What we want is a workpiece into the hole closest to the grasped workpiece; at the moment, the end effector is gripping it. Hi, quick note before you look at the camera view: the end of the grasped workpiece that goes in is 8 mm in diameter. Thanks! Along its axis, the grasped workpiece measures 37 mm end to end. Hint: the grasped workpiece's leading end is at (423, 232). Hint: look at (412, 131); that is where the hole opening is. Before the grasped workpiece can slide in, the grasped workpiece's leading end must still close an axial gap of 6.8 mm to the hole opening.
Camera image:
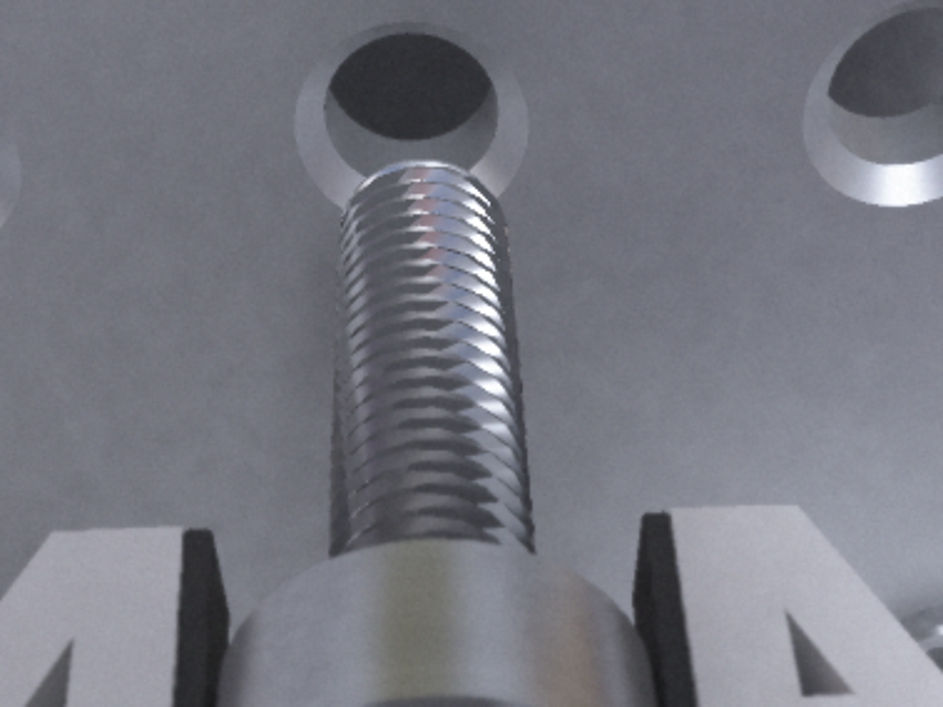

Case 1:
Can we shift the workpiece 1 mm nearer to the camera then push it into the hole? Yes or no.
No. Tilt the workpiece's back end 5° further from the camera, pivoting on its tip. Then make that move, and slide it straight in.

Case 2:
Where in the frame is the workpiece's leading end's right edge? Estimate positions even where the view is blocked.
(505, 230)

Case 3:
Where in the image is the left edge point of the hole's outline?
(324, 133)

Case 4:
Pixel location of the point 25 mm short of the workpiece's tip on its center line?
(434, 607)

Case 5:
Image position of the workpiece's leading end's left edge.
(340, 234)

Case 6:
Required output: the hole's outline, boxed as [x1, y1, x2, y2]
[323, 50, 499, 206]

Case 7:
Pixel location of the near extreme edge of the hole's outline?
(408, 49)

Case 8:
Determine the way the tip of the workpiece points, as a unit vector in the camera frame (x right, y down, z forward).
[-0.05, -0.76, 0.65]

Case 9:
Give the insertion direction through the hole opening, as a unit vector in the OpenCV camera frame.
[-0.05, -0.81, 0.58]

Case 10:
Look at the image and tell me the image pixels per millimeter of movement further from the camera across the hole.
18.4

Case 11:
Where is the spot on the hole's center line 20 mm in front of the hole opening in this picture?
(422, 416)

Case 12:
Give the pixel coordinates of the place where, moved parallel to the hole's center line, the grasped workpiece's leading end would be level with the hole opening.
(419, 145)
